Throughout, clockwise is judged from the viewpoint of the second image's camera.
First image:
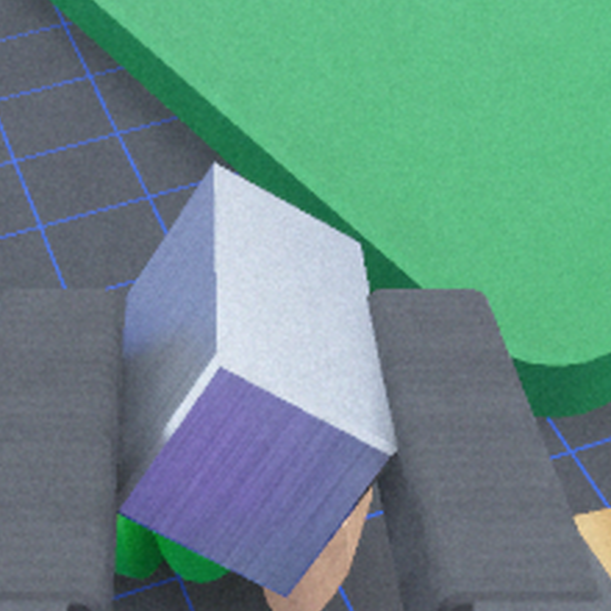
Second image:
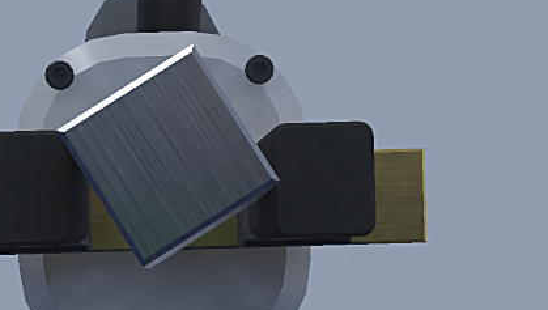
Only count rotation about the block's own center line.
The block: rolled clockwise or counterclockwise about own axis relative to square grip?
counterclockwise
